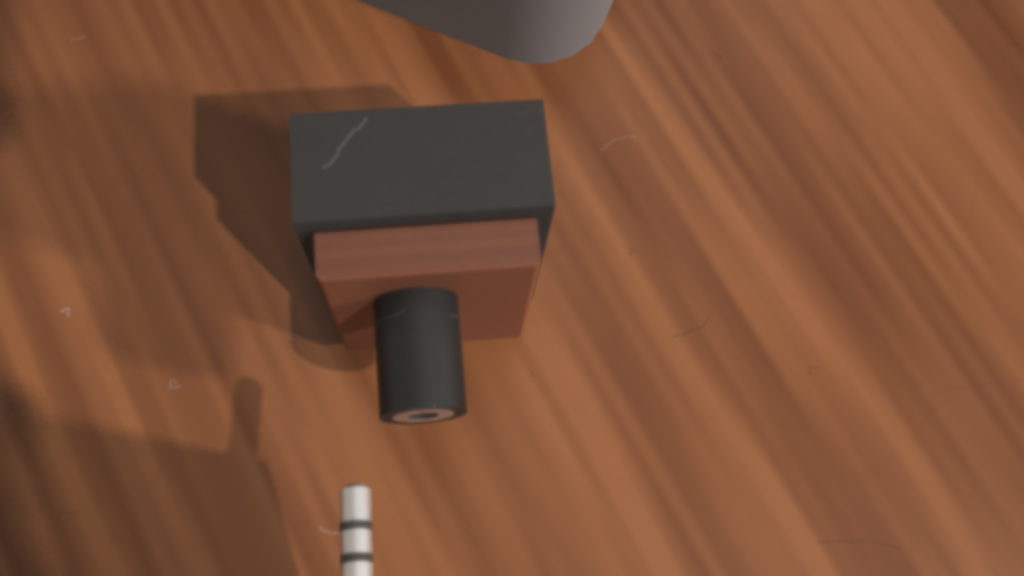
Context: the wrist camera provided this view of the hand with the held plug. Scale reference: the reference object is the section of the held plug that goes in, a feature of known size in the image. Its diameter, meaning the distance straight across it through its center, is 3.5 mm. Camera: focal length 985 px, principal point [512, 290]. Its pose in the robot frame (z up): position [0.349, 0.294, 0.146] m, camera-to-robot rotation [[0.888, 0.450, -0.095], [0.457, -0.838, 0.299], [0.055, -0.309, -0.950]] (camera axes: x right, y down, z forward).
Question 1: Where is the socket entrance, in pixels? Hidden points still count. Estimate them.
[423, 415]

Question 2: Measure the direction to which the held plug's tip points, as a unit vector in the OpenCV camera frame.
[-0.09, -0.89, 0.44]

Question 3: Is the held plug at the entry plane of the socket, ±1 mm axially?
no

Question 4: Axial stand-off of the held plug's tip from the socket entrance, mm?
8.9 mm

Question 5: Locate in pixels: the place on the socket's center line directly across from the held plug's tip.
[428, 488]

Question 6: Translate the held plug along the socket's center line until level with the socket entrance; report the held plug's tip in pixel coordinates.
[351, 408]

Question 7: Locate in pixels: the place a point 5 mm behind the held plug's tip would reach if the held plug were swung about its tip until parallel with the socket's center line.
[357, 531]

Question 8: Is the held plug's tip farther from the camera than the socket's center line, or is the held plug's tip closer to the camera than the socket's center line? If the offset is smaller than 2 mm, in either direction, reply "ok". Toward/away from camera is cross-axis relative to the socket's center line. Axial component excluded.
closer

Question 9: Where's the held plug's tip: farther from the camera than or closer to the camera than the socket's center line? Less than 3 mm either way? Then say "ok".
closer

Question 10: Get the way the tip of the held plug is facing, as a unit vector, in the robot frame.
[-0.52, 0.84, -0.15]

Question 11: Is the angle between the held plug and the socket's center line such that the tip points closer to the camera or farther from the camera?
farther

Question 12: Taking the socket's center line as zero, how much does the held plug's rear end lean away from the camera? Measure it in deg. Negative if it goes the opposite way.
-9

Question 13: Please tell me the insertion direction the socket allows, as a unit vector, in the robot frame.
[-0.54, 0.84, 0.00]

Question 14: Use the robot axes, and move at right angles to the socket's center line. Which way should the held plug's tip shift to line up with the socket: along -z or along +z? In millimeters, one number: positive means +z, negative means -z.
-7.9

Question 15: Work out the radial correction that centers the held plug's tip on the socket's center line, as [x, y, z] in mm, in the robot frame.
[6.8, 4.4, -7.9]

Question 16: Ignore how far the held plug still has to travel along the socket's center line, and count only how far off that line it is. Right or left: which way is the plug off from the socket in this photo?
It's off to the left.

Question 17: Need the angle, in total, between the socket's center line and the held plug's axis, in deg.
9
